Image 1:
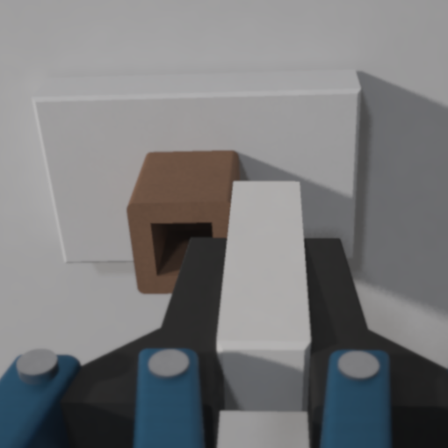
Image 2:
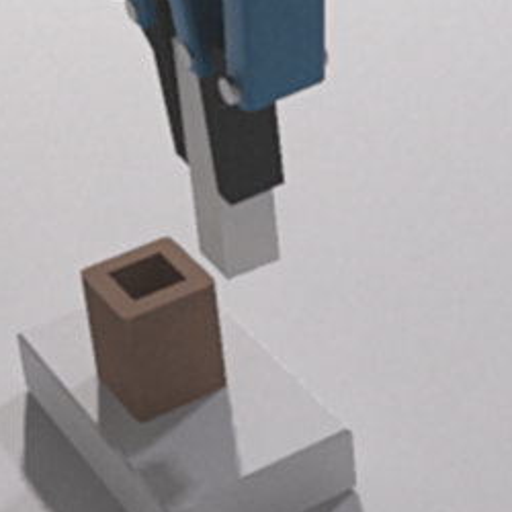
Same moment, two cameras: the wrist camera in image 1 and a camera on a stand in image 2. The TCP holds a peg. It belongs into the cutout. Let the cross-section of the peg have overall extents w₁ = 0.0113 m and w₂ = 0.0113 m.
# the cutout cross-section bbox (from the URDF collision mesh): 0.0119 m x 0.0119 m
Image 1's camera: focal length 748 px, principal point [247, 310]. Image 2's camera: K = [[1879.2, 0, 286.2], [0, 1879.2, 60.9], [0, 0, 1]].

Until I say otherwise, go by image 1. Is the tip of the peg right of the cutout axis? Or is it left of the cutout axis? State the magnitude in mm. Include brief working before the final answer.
Tip at [266, 209], cutout at [183, 249]
Gap along the axis ≈ 8.0 mm
Pushed straight in, it lands at [266, 190]
Its miss has a component of 75.3 px right
Scale that way ≈ 5.24 px/mm
Offset = 75.3 / 5.24 = 14.4 mm
So: 14.4 mm right
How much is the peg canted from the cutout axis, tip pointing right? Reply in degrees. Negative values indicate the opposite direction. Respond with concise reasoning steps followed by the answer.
Tip at [266, 209]
30 mm back along its center line: [264, 302]
If it were straight, that would be at [264, 302]
The difference has a component of 0.0 px left
At about 6.94 px/mm, that's 0.0 / 6.94 = 0.0 mm
Its rear end leans asin(0.0 / 30) = 0° that way
So: 0
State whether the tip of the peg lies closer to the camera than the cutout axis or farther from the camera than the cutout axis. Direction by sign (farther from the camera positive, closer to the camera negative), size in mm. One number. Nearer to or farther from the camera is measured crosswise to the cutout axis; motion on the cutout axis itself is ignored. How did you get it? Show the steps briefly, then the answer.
Image 1: tip at [266, 209], cutout at [183, 249]
Image 2: tip at [239, 258], cutout at [147, 276]
Let g be the gap along the axis, d the offset away from image 1's camera, and s the offset to the right in image 1
s ≈ 14.4 mm
In image 1 it looks -10.0 mm out along the axis: 0.5 g + 0.86 d - 0.08 s = -10.0
In image 2 it looks 0.6 mm out along the axis: 0.82 g - 0.14 d - 0.55 s = 0.6
Solving: g = 7.9 mm, d = -14.9 mm
So: -14.9
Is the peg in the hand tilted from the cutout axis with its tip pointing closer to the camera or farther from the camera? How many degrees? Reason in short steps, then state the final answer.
Tip at [266, 209]
30 mm back along its center line: [264, 302]
If it were straight, that would be at [264, 302]
The difference has a component of 0.0 px closer to the camera
At about 5.82 px/mm, that's 0.0 / 5.82 = 0.0 mm
Its rear end leans asin(0.0 / 30) = 0° that way
So: 0°
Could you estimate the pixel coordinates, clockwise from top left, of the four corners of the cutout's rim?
[150, 223], [212, 222], [215, 275], [156, 276]
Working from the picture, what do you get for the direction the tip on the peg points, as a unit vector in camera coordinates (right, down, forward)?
[0.03, -0.56, 0.83]
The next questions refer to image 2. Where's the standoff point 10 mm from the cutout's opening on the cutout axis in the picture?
[141, 233]
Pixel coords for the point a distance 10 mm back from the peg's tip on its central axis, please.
[235, 214]
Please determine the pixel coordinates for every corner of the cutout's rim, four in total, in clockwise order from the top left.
[106, 272], [159, 251], [188, 279], [133, 301]
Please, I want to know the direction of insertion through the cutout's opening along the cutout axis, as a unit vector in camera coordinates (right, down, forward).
[0.08, 0.87, 0.48]
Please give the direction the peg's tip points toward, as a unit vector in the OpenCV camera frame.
[0.08, 0.87, 0.48]
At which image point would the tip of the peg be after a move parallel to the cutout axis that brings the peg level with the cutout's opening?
[243, 293]
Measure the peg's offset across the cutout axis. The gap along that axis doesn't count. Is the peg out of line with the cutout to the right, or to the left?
right
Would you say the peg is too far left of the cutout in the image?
No
